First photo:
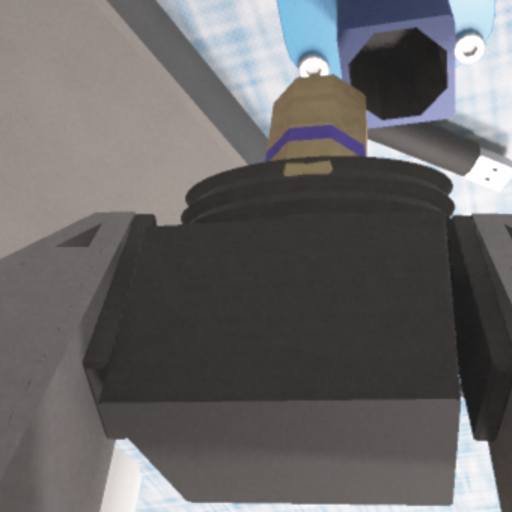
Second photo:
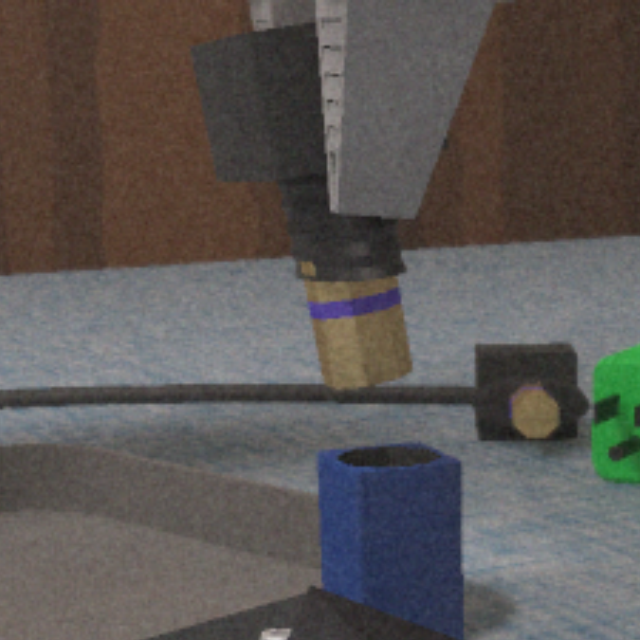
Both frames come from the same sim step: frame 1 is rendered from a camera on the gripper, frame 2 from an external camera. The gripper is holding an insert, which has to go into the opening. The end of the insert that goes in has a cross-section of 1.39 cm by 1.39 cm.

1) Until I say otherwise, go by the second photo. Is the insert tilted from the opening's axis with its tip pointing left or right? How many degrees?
9° right

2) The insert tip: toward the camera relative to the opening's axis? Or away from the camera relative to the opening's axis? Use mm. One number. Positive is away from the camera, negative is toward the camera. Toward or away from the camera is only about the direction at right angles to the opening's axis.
12.3

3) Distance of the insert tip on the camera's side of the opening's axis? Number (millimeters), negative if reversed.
-12.3

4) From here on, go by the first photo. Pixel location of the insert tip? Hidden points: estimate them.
(321, 110)

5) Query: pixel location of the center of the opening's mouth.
(398, 76)

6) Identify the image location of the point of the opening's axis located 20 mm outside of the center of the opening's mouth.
(408, 145)

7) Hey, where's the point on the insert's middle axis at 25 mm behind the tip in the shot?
(312, 235)

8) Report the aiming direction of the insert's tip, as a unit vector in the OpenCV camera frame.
[0.06, -0.80, 0.59]

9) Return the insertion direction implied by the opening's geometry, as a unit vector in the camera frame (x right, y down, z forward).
[0.03, -0.71, 0.71]

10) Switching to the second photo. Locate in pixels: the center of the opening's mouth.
(388, 456)

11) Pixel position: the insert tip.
(368, 379)

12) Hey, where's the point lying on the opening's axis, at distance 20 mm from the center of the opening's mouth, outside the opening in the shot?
(385, 331)

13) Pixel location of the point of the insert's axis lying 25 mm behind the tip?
(340, 226)

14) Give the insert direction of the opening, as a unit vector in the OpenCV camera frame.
[0.00, 0.95, 0.33]

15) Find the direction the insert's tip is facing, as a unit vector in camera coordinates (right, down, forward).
[0.16, 0.93, 0.33]

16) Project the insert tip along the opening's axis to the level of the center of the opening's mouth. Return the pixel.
(370, 442)

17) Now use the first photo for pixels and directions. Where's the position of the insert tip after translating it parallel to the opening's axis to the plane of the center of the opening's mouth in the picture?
(322, 77)
